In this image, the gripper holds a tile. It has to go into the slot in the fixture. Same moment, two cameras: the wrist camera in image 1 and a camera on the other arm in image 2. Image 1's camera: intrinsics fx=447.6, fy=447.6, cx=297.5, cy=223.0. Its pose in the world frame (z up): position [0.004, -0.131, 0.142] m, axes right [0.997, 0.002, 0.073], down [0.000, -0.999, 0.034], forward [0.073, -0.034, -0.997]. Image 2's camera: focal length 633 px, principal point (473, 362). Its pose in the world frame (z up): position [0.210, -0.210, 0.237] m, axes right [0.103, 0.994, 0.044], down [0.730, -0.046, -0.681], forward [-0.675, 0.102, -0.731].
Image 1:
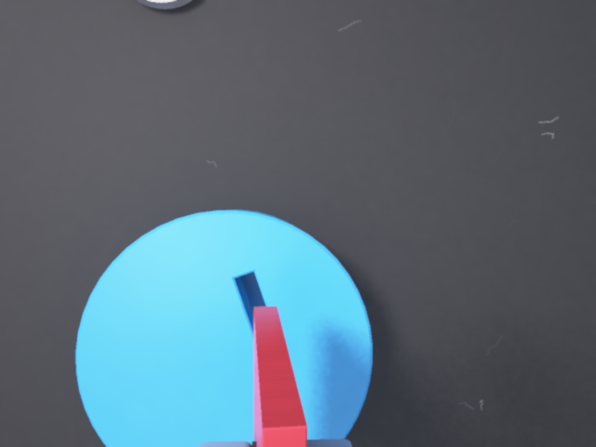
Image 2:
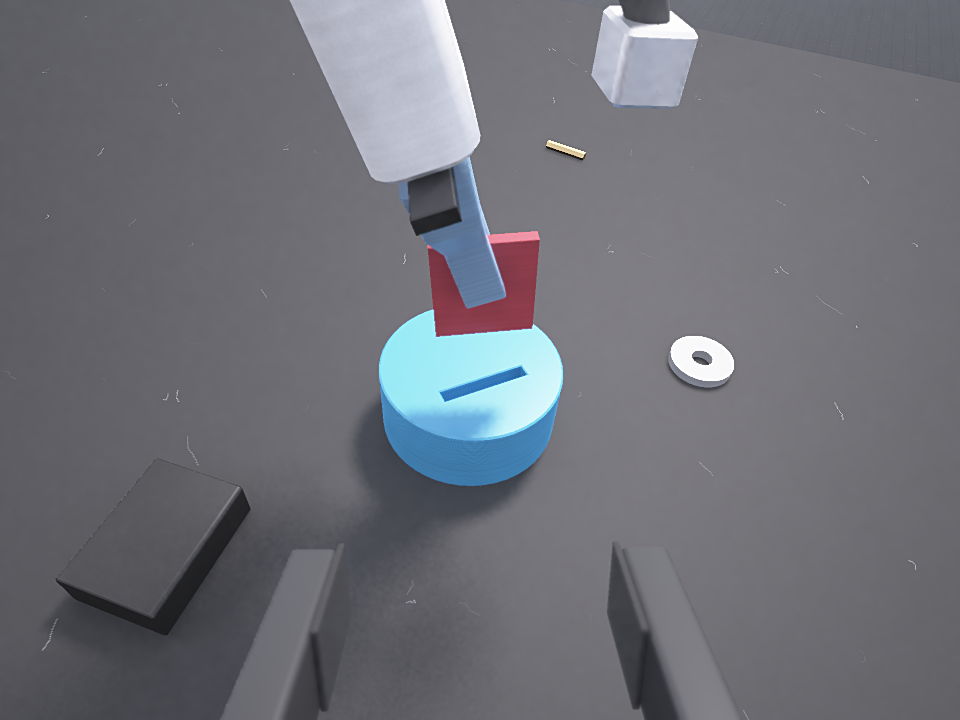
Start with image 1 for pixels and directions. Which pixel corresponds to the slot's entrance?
(267, 341)
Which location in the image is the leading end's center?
(264, 397)
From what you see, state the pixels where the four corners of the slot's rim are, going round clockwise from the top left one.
(234, 278), (253, 271), (300, 403), (280, 411)
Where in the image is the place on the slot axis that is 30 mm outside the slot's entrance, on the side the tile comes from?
(268, 377)
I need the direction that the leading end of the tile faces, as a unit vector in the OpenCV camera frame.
[-0.12, -0.10, 0.99]
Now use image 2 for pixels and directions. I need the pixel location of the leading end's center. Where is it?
(483, 328)
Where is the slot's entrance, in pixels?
(484, 382)
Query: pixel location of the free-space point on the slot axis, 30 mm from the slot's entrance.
(487, 340)
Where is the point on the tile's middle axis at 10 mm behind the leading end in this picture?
(483, 313)
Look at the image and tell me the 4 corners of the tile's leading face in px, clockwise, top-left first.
(435, 328), (530, 320), (532, 329), (435, 337)
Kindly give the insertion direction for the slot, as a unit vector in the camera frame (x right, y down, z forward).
[-0.04, 0.68, 0.73]
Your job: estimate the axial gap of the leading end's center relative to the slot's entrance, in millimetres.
36.5 mm
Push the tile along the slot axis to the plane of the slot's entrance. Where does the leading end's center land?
(479, 381)
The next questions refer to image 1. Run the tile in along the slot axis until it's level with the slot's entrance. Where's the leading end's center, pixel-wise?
(265, 348)
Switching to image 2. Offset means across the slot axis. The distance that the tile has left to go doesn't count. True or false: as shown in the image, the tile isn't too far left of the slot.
False
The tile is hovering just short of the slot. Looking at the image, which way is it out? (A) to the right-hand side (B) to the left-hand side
B
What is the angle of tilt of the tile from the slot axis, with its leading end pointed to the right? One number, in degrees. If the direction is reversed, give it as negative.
3.2
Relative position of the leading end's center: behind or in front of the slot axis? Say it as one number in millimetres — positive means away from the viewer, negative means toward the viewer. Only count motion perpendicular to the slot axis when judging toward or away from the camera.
0.4
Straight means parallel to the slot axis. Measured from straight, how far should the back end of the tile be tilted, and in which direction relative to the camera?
3.2°, away from the camera
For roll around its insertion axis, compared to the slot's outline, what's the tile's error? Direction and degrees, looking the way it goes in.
Clockwise 19.2°
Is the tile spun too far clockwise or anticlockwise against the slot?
clockwise
